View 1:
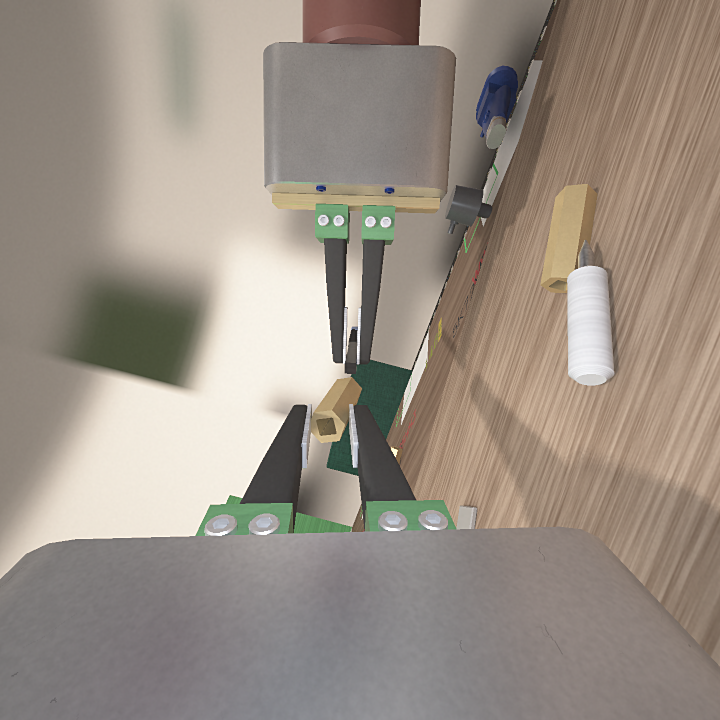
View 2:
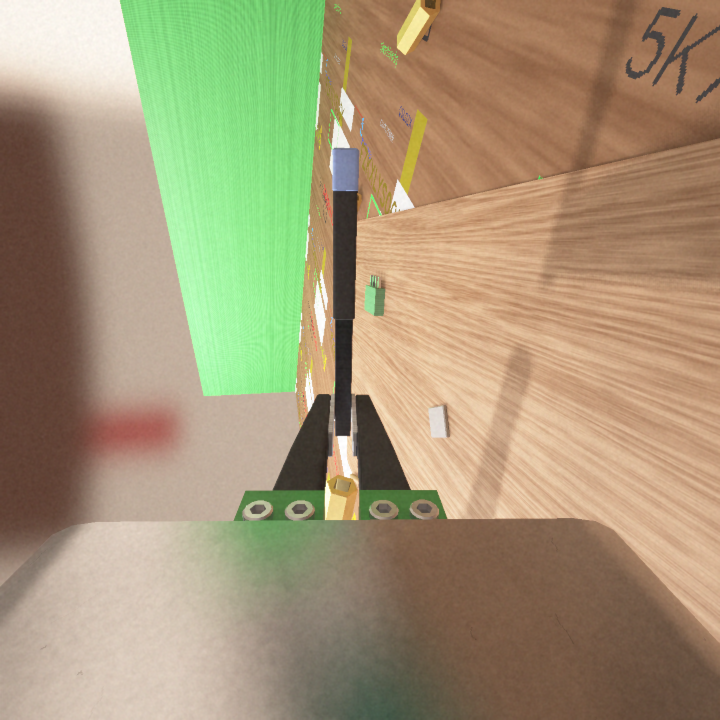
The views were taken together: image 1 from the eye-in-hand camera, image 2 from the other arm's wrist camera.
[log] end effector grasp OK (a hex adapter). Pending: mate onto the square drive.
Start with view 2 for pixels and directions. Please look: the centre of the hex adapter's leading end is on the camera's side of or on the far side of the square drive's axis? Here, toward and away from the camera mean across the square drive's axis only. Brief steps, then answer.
View 2: leading end at (342, 485), square drive at (342, 431)
View 1: leading end at (347, 390), square drive at (350, 368)
Let g be the gap along the axis, d the offset away from view 2's camera, and s the offset to the right in view 2
s ≈ 0.0 mm
In view 2 it looks 23.5 mm out along the axis: 0.82 g - 0.57 d = 23.5
In view 1 it looks 10.5 mm out along the axis: 0.3 g + 0.95 d - 0.12 s = 10.5
Solving: g = 29.8 mm, d = 1.6 mm
Answer: Far side
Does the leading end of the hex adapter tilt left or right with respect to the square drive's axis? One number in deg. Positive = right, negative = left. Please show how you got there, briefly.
Leading end at (342, 485)
20 mm back along its center line: (335, 518)
If it were straight, that would be at (341, 518)
The difference has a component of 6.2 px left
At about 2.14 px/mm, that's 6.2 / 2.14 = 2.9 mm
Its back end leans asin(2.9 / 20) = 8° that way, so its leading end points right
Answer: 8
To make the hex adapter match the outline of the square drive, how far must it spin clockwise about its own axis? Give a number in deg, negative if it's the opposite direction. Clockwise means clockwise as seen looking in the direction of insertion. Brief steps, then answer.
Across its leading end, its midline runs from (327, 481) to (356, 489)
Matched to the square drive, that would run from (327, 483) to (357, 486)
So it's rolled about 13° counterclockwise
Answer: 13
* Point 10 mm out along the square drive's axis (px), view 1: (349, 374)
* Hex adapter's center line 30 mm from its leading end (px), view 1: (332, 416)
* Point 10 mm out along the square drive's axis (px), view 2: (342, 451)
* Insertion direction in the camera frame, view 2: [0.03, -0.91, -0.41]
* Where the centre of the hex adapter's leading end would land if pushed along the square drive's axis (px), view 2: (342, 429)
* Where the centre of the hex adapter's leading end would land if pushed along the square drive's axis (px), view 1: (350, 371)
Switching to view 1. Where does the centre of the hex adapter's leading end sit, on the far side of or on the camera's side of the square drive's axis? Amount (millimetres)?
Far side, 1.7 mm
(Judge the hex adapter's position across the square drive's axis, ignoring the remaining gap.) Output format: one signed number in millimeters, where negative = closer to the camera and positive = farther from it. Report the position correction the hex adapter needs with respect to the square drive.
-1.7
